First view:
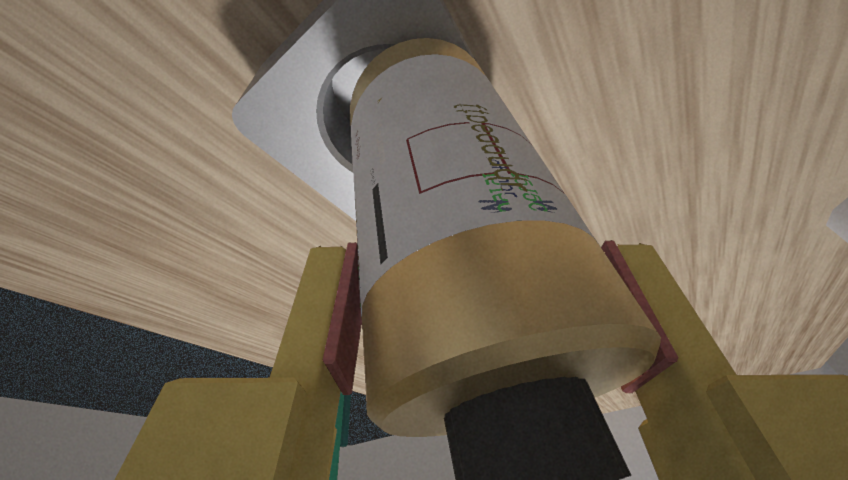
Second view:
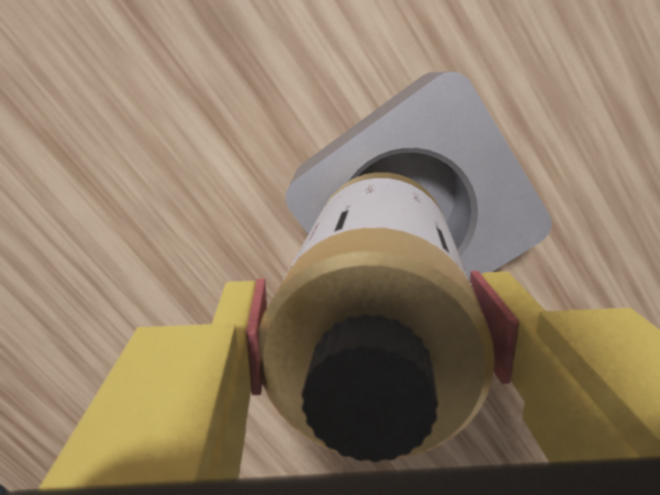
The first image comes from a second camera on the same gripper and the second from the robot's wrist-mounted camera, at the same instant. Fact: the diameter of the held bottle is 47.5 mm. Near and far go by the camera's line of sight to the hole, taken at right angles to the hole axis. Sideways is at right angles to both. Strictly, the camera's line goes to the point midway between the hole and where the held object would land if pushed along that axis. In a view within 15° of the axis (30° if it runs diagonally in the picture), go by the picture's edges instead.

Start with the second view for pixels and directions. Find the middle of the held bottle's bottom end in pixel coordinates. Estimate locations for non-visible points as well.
(380, 234)
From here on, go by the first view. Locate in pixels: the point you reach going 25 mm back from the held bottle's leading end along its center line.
(434, 156)
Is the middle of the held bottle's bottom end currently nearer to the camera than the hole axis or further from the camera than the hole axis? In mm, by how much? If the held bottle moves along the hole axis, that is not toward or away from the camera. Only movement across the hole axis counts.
5 mm nearer
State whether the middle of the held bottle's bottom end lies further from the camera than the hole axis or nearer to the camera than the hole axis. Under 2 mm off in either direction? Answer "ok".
Nearer
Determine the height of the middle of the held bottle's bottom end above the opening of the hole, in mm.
2
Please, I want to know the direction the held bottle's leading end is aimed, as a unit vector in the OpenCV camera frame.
[-0.17, -0.76, 0.63]
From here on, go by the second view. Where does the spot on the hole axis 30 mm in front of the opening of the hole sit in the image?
(418, 245)
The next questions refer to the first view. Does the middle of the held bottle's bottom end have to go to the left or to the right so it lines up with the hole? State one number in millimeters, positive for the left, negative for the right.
10
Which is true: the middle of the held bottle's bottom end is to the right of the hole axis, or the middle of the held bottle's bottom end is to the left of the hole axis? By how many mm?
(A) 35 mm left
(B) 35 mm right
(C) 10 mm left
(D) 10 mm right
D
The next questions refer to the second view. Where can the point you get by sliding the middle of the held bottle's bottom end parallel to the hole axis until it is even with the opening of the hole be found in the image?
(380, 232)
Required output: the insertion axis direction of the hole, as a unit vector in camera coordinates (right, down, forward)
[0.03, -0.34, 0.94]
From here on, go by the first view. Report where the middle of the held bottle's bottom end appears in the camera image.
(420, 113)
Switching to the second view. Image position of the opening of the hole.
(407, 218)
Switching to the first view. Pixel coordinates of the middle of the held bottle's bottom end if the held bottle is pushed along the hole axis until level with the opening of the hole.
(419, 109)
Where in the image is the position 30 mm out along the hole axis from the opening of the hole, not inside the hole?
(394, 177)
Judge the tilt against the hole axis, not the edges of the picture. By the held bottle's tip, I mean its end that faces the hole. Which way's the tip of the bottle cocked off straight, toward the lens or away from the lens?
Toward
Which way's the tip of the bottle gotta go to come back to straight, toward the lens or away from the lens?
Away
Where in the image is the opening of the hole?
(392, 125)
